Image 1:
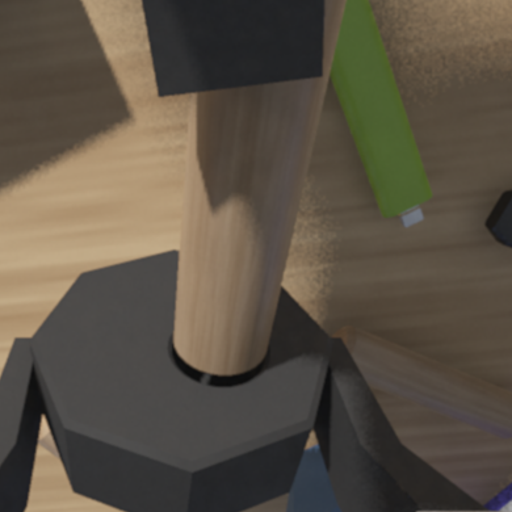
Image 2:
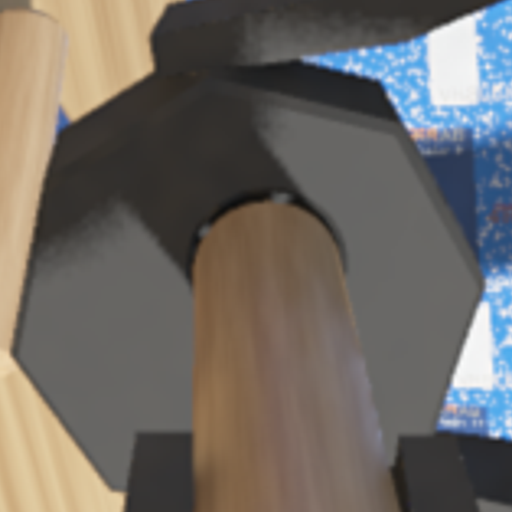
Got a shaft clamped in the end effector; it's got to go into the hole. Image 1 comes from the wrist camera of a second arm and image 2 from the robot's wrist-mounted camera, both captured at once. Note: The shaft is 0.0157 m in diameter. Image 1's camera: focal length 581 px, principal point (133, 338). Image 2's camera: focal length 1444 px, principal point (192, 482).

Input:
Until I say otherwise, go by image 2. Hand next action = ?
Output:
It's lined up and straight, so guide it straight in.
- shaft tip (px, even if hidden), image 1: (218, 348)
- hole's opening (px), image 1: (218, 349)
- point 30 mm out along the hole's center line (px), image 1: (241, 194)
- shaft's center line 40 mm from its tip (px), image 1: (251, 120)
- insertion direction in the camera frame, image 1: [0.00, 0.71, 0.70]
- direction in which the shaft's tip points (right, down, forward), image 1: [0.00, 0.71, 0.70]
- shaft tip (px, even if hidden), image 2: (266, 266)
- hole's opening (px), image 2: (266, 266)
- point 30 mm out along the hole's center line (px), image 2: (280, 386)
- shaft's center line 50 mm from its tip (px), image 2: (292, 497)
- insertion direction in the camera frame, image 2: [0.00, -0.49, 0.87]
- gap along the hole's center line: 0.2 mm
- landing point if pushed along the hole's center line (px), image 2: (266, 266)
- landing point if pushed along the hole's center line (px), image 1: (218, 349)
